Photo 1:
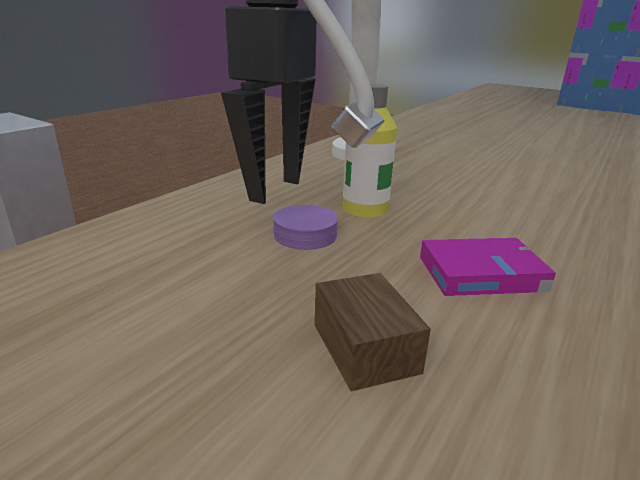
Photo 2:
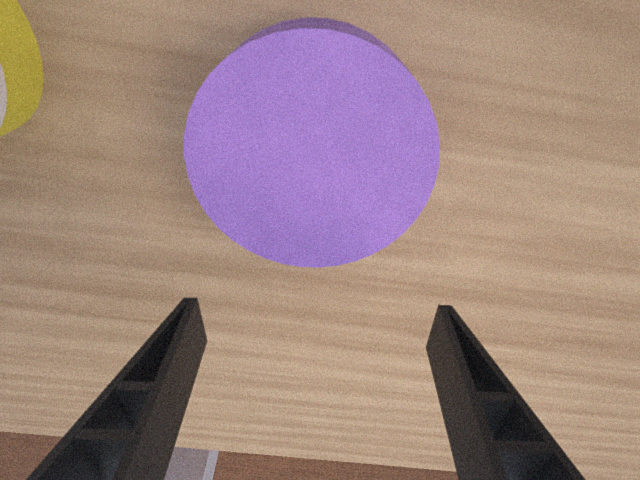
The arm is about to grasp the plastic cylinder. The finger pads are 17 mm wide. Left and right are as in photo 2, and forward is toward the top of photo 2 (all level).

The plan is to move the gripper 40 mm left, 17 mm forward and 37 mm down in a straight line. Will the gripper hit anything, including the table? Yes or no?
Yes
